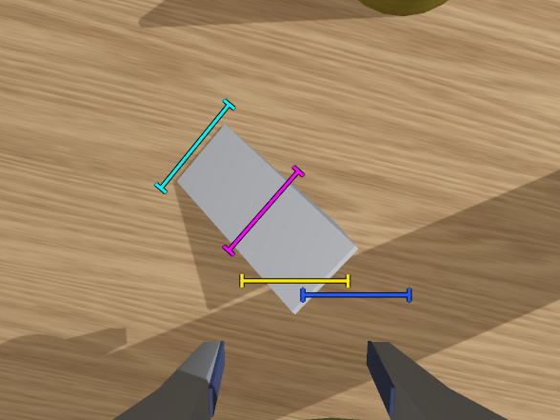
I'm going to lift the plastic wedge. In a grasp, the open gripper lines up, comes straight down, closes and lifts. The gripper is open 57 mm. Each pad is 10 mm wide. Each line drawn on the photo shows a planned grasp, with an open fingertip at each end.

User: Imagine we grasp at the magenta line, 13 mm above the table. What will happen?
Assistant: It's held firmly, and lifts cleanly.
